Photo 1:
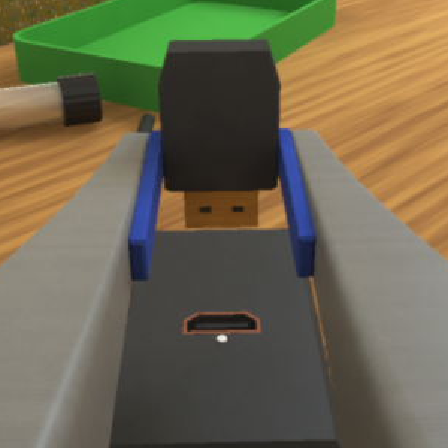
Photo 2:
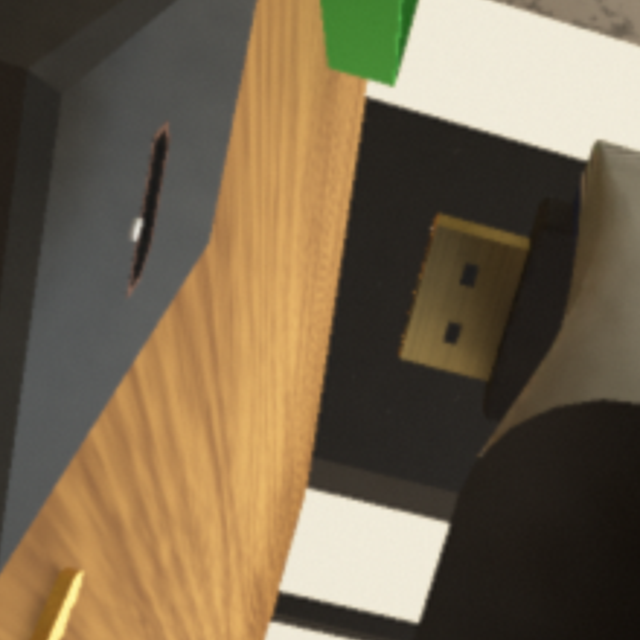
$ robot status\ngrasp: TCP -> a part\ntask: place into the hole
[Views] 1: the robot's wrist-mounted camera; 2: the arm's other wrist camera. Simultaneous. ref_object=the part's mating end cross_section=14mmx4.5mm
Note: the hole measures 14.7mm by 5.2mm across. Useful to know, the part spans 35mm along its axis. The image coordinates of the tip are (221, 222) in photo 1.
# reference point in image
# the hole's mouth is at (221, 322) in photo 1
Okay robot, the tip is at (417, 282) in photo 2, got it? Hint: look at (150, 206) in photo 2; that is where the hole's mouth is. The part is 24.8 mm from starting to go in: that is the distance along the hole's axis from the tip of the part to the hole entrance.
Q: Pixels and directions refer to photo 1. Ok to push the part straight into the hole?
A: Yes. It's lined up and straight, so push it straight in.
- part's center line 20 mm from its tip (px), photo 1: (220, 128)
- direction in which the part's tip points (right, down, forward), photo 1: [0.01, 0.89, 0.45]
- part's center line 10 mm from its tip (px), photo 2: (521, 310)
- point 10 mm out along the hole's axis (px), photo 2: (260, 236)
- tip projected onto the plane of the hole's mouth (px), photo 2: (149, 209)
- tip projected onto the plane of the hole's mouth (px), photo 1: (223, 322)
